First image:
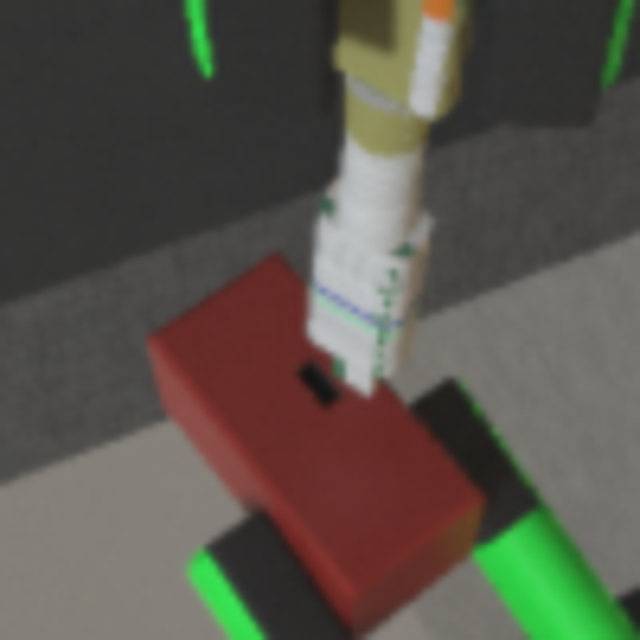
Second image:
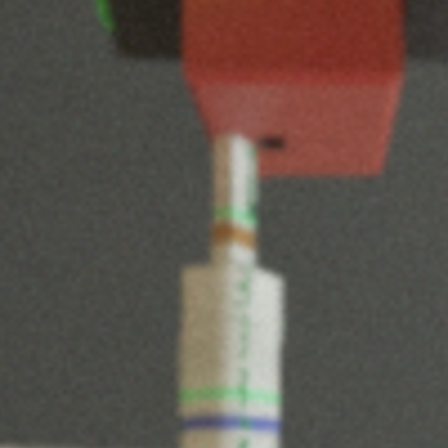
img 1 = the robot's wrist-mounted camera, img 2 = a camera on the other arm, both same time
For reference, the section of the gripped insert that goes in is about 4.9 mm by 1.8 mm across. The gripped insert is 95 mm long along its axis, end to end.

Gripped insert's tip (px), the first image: [355, 378]
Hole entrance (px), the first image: [318, 383]
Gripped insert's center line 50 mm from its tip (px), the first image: [381, 165]
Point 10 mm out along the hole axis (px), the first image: [317, 346]
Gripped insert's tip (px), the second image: [236, 141]
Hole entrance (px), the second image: [271, 143]
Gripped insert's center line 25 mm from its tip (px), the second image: [230, 409]
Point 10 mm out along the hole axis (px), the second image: [271, 245]
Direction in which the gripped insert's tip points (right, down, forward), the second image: [-0.01, -0.96, 0.29]
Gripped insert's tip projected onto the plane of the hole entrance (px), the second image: [236, 139]
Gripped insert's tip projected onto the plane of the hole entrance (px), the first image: [354, 379]

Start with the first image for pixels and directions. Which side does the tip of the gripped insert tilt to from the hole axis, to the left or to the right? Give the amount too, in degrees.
Left, 2 deg

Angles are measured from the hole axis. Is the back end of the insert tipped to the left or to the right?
right

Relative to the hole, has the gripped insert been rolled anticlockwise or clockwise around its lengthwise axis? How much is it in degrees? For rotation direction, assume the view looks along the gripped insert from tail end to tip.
Hard to tell from this view: probably between 5 deg clockwise and 30 deg anticlockwise. I'd look again from closer, or from another side.

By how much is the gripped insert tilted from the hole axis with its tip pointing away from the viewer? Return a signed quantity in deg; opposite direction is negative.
+2

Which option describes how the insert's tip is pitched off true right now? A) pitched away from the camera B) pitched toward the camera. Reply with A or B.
A

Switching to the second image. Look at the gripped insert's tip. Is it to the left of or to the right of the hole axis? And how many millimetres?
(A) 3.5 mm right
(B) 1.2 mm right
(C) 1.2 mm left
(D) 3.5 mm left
D

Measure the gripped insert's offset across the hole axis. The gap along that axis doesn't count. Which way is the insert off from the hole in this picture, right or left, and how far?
Left, 3.5 mm

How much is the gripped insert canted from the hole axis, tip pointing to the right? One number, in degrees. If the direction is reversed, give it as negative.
+1
